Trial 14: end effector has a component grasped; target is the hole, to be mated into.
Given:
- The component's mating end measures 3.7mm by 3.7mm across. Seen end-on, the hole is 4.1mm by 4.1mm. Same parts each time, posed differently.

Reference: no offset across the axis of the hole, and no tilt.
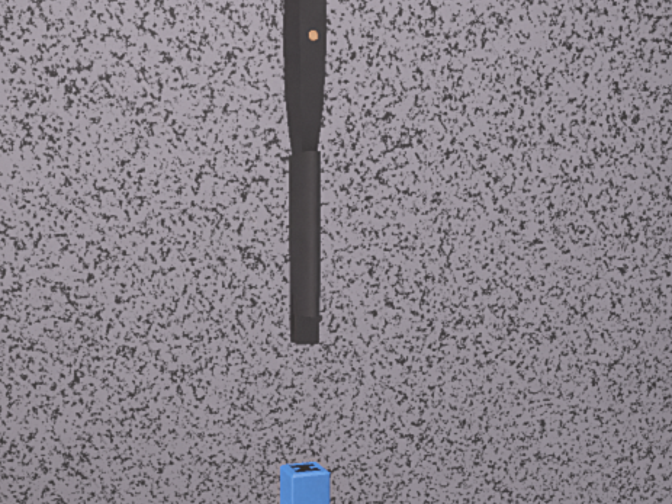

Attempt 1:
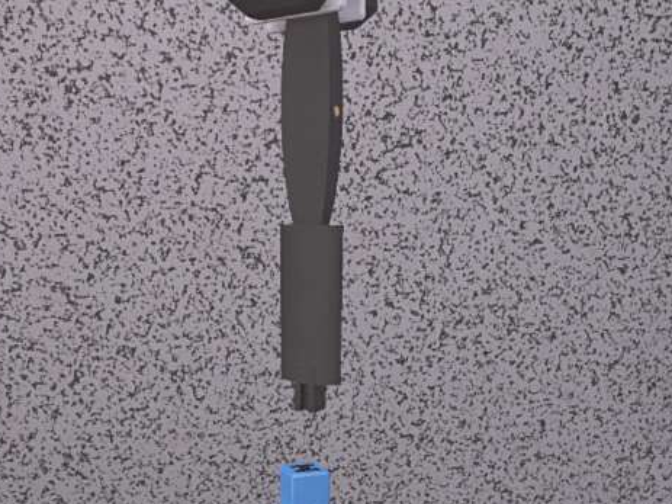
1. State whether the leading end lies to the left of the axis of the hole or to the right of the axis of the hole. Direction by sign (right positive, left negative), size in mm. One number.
0.9
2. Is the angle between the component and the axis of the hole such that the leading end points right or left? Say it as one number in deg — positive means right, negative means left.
0
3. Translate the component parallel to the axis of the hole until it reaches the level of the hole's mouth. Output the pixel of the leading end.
[309, 473]

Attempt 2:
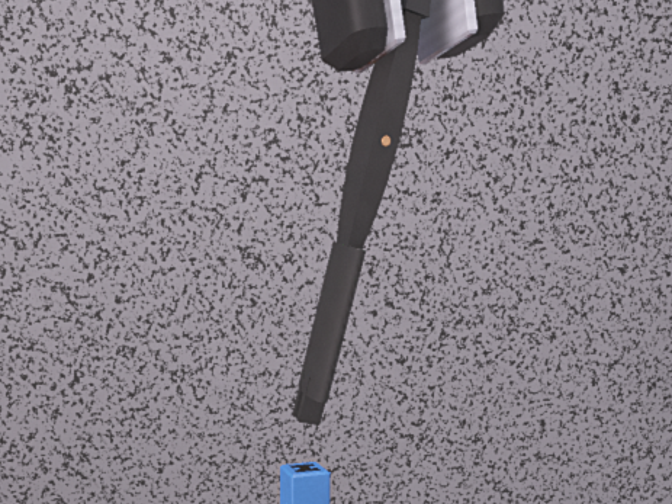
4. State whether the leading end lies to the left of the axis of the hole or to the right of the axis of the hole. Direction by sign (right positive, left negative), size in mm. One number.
0.2
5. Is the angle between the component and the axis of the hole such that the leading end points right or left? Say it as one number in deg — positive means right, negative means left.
-14
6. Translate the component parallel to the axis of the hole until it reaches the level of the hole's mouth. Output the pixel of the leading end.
[305, 470]

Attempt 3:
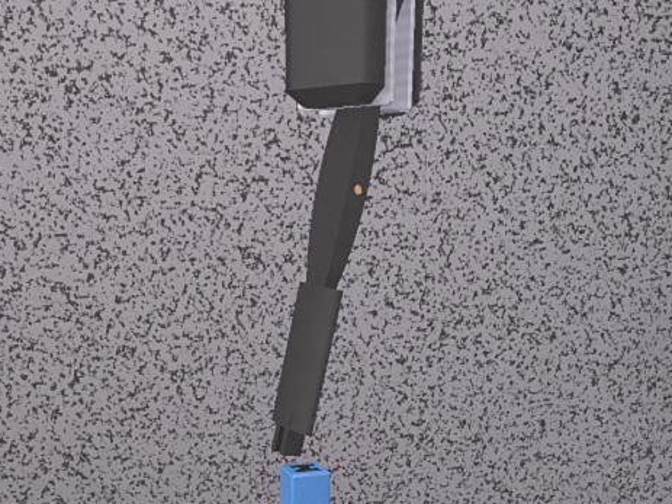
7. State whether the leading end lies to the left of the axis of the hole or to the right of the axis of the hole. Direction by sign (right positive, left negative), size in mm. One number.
-3.1
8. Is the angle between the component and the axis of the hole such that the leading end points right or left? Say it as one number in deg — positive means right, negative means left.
-12
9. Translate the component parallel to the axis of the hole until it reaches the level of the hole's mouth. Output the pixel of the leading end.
[285, 464]

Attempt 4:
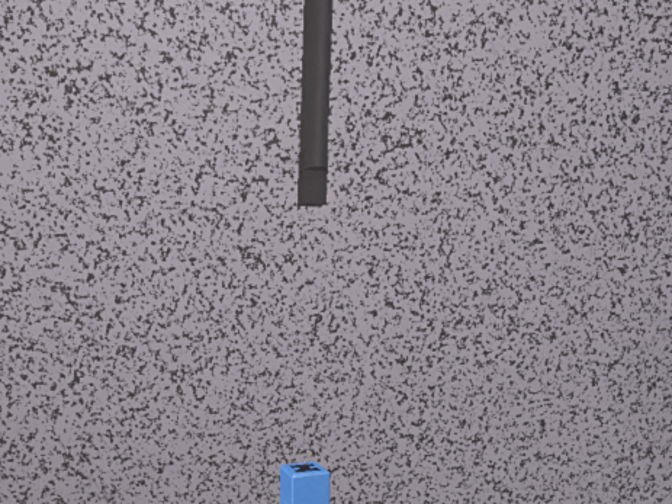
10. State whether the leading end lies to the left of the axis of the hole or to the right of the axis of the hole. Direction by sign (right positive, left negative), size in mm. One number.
1.1
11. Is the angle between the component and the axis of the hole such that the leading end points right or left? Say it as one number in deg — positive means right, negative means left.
-2
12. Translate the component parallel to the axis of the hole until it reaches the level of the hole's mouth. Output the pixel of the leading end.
[311, 472]

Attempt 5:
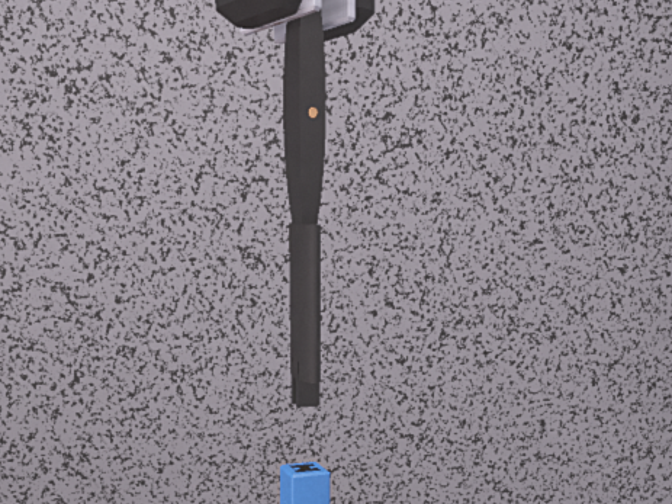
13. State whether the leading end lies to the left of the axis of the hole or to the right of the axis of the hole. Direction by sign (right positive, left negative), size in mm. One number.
0.1
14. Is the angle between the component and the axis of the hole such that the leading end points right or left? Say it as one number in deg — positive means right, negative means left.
0
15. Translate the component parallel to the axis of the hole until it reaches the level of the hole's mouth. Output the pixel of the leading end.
[305, 468]
